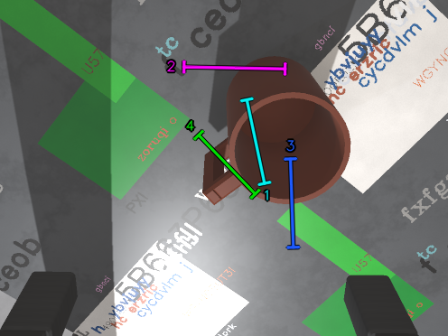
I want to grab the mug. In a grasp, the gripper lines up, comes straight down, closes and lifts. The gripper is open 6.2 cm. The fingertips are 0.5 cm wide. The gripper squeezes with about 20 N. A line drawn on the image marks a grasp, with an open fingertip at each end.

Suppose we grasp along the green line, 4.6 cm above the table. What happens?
It's held firmly, and lifts cleanly.
